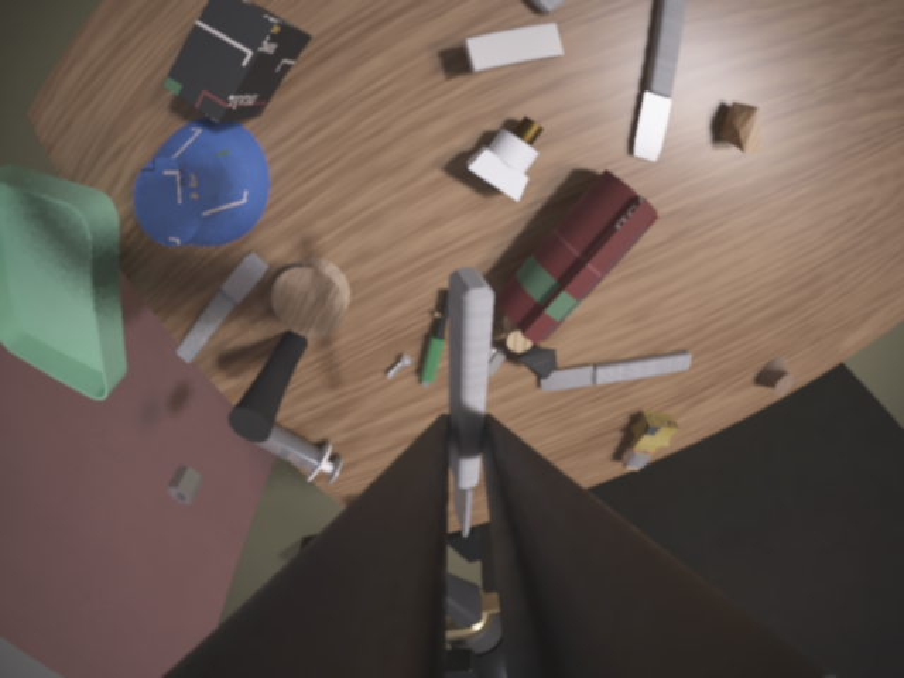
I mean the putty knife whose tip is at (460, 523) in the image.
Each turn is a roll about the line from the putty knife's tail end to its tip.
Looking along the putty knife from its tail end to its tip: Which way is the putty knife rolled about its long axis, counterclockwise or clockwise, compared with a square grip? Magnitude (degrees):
16 deg counterclockwise
